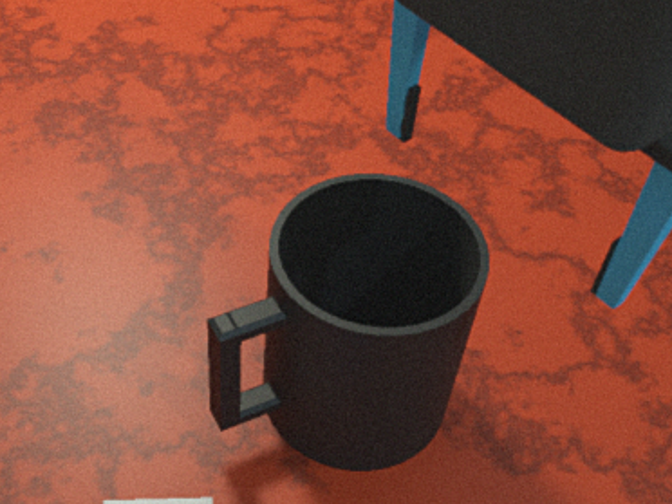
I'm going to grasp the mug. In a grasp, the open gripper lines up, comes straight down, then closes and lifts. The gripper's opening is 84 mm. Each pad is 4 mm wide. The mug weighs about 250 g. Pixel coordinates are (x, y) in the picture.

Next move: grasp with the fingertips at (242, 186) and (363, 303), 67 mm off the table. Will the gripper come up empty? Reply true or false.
false
